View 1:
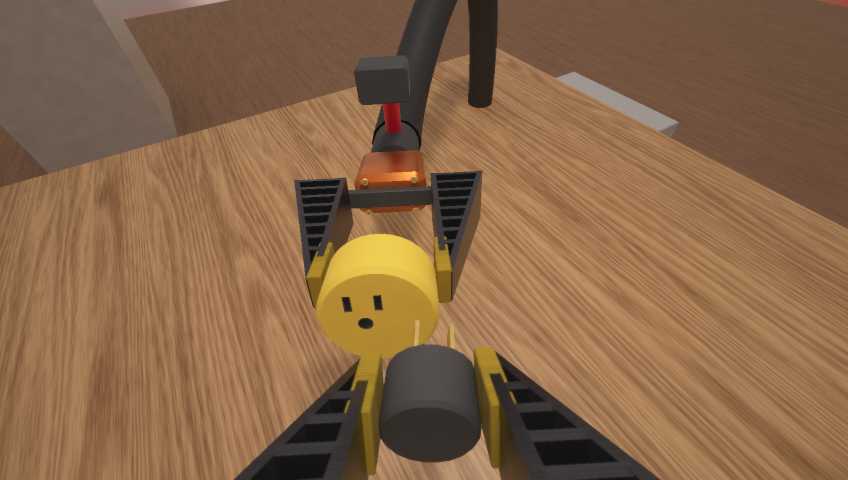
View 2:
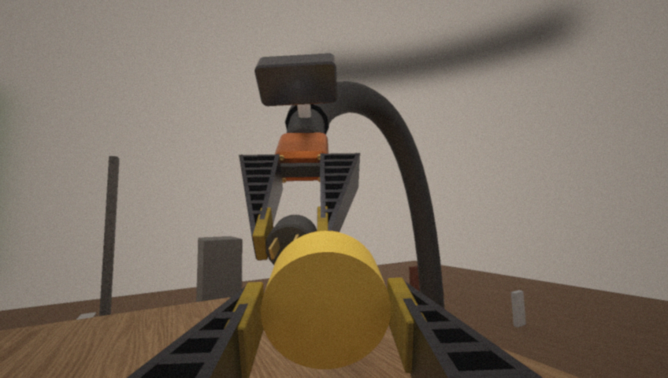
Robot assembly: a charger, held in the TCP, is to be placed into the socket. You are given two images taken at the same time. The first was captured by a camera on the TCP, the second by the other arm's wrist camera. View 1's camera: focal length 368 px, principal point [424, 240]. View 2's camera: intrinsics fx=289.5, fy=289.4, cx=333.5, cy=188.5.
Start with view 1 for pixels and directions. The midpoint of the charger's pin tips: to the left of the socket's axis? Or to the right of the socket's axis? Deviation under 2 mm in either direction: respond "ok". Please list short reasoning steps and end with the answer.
Leading end at [431, 337], socket at [364, 313]
Gap along the axis ≈ 15.3 mm
Pushed straight in, it lands at [429, 310]
Its miss has a component of 65.5 px to the right
Scale that way ≈ 2.4 px/mm
Offset = 65.5 / 2.4 = 27.3 mm
Final answer: right
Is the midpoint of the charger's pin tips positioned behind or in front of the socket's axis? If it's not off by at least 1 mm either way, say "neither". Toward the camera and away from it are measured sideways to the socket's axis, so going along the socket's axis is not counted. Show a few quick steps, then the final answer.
View 1: leading end at [431, 337], socket at [364, 313]
View 2: leading end at [284, 260], socket at [336, 272]
Let g be the gap along the axis, d the offset away from view 1's camera, and s the offset to the right in view 1
s ≈ 27.3 mm
In view 1 it looks 5.8 mm out along the axis: 0.68 g + 0.73 d - 0.09 s = 5.8
In view 2 it looks 8.8 mm out along the axis: 0.45 g - 0.89 d - 0.03 s = 8.8
Solving: g = 15.4 mm, d = -3.0 mm
Final answer: in front
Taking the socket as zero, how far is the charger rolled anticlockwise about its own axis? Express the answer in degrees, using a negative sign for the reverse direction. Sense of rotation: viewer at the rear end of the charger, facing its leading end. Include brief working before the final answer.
Across its leading end, its midline runs from [413, 335] to [449, 339]
Matched to the socket, that would run from [413, 337] to [450, 337]
So it's rolled about 10° clockwise
Final answer: -10
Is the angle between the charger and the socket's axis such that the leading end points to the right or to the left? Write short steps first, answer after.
Leading end at [431, 337]
30 mm back along its center line: [429, 408]
If it were straight, that would be at [436, 409]
The difference has a component of 6.4 px to the left
At about 3.19 px/mm, that's 6.4 / 3.19 = 2.0 mm
Its rear end leans asin(2.0 / 30) = 4° that way, so its leading end points to the right
Final answer: right
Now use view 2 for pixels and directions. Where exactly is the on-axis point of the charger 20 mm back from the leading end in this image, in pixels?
[291, 246]
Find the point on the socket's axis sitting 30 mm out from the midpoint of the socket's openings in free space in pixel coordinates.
[334, 248]
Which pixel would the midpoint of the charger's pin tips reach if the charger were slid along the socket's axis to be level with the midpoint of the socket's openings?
[280, 274]
